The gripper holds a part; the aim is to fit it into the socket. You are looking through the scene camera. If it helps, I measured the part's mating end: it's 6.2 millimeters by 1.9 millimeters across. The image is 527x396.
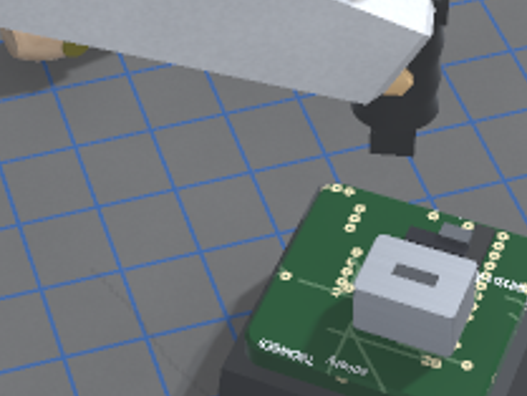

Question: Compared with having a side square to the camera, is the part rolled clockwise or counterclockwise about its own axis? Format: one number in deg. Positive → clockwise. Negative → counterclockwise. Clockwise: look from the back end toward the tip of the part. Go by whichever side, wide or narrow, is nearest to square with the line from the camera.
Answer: 2.8
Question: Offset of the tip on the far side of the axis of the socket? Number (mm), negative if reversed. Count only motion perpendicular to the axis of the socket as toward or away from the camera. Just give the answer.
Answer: 2
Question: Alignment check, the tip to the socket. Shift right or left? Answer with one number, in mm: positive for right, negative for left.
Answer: 4
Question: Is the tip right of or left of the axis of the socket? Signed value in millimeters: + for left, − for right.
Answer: 4
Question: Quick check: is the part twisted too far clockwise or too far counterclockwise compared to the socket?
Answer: counterclockwise
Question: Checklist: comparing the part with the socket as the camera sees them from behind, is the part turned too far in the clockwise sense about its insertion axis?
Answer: No
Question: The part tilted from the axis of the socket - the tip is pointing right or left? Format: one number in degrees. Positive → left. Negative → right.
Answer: 1.0
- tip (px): [392, 150]
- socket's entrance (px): [415, 275]
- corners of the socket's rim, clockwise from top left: [396, 262], [439, 275], [434, 287], [391, 274]
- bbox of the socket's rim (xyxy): [391, 262, 439, 287]
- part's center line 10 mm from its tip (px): [395, 98]
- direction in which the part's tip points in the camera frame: [0.08, 0.69, 0.72]
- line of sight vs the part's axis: 45.7°
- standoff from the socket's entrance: 26 mm
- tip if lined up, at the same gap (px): [421, 160]
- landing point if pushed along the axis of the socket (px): [388, 265]
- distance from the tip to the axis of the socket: 4 mm
